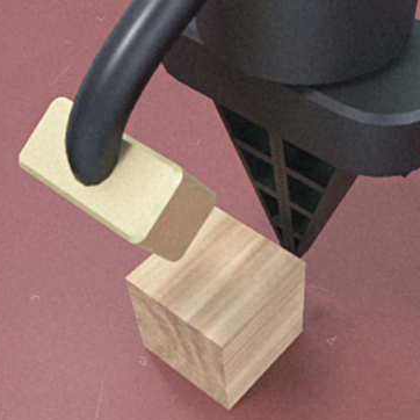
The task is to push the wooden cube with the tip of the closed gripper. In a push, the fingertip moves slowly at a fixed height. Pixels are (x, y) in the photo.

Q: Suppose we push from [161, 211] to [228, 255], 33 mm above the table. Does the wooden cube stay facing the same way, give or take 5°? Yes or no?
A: No
